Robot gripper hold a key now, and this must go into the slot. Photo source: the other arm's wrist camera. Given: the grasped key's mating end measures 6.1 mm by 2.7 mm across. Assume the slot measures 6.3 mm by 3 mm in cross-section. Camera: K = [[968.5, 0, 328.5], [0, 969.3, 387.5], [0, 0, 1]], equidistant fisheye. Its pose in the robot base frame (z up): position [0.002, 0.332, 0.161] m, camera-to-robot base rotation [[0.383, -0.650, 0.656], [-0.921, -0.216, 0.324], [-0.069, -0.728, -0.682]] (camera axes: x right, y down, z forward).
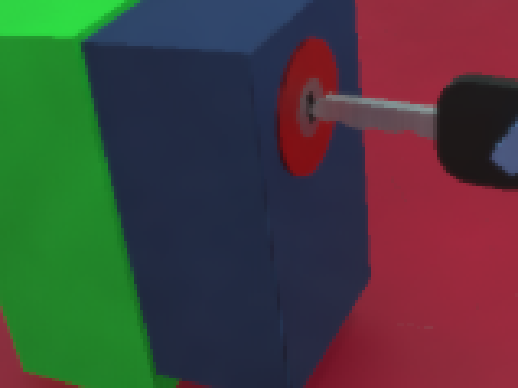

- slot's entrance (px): (310, 107)
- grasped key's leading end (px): (314, 108)
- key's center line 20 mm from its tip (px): (409, 120)
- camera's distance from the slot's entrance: 19.5 cm
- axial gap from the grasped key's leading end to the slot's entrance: 1 mm
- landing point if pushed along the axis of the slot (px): (310, 107)
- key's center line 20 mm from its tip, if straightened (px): (409, 120)
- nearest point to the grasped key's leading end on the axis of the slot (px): (314, 108)
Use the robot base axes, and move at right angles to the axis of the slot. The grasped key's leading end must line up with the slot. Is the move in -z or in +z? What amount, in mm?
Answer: 0 mm
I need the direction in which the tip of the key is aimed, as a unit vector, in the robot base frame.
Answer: [0.00, 1.00, 0.00]
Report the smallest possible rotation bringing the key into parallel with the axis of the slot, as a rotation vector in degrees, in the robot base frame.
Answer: [0, 0, 0]
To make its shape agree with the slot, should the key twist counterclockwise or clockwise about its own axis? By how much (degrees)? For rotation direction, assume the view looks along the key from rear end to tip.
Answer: Unclear from this view: probably between 41 deg clockwise and 10 deg counterclockwise. A closer look or another angle would help.
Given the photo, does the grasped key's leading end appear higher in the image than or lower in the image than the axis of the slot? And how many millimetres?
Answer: 0 mm
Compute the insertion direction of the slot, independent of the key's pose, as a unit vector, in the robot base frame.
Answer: [0.00, 1.00, 0.00]
